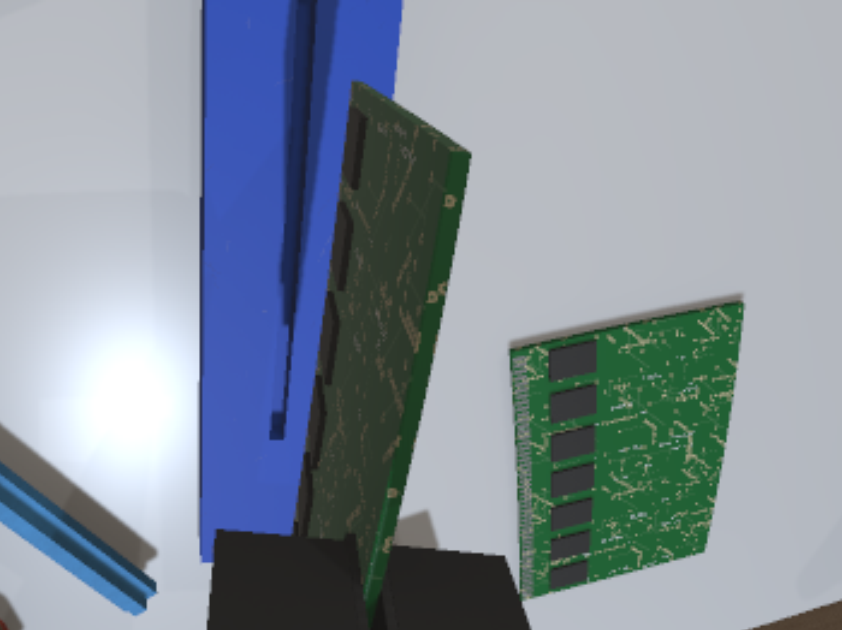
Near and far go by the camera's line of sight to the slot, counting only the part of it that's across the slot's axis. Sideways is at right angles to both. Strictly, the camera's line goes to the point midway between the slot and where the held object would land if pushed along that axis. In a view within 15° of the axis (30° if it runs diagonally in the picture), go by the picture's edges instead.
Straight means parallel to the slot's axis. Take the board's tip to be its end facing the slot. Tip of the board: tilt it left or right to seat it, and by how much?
Left by 4°

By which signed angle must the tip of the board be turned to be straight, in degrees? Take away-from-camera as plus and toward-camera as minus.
-10°

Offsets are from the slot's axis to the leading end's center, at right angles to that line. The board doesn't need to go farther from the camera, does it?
No, it doesn't.

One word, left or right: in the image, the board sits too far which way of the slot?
left

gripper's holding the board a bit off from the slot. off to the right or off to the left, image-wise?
to the left

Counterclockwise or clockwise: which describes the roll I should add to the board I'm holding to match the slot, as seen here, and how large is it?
Counterclockwise, 3°.

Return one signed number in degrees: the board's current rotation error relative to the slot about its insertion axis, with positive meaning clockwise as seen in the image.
3

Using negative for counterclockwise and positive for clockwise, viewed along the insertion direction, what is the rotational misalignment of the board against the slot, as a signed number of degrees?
+3°
